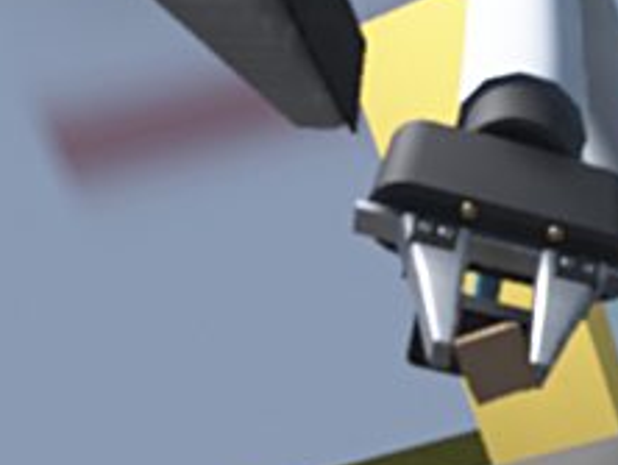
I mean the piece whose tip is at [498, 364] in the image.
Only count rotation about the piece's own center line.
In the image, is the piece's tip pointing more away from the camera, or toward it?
Toward
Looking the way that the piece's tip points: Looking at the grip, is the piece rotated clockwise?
Yes
